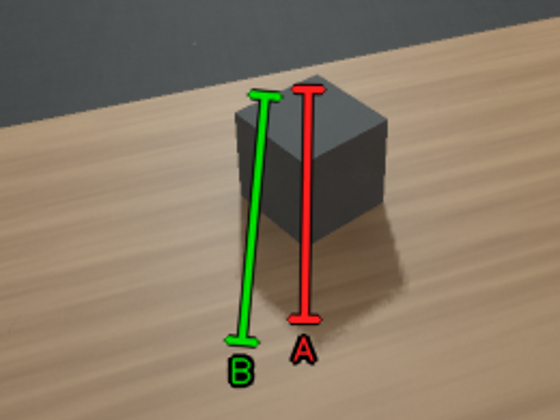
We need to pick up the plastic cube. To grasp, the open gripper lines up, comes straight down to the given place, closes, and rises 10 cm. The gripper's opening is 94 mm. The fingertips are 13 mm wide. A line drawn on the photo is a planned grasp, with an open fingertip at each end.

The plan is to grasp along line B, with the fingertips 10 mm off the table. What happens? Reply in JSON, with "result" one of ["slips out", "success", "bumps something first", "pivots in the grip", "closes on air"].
{"result": "slips out"}
